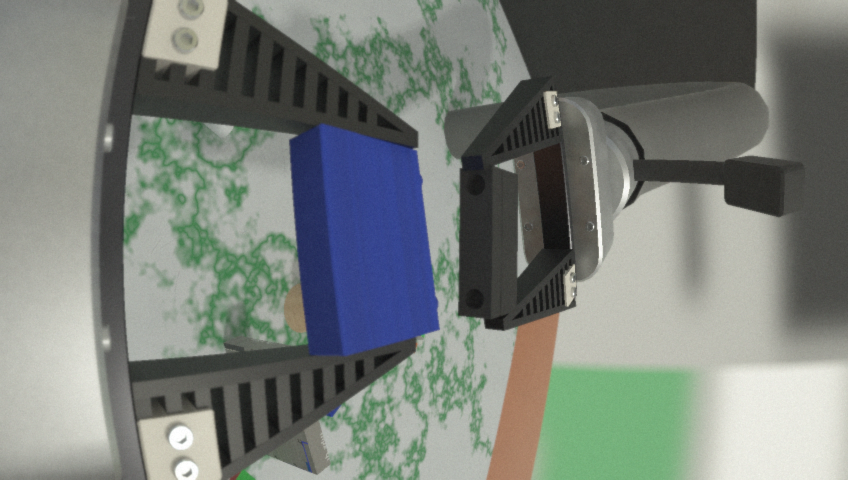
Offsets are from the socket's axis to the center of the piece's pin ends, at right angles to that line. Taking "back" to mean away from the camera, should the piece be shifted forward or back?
forward

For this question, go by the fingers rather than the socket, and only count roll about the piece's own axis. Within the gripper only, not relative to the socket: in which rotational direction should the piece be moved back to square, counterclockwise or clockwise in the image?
Clockwise

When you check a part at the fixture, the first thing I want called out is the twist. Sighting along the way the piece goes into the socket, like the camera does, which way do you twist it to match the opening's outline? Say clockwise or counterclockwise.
clockwise

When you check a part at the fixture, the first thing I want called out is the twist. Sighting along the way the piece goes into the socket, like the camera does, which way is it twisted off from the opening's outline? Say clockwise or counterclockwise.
counterclockwise
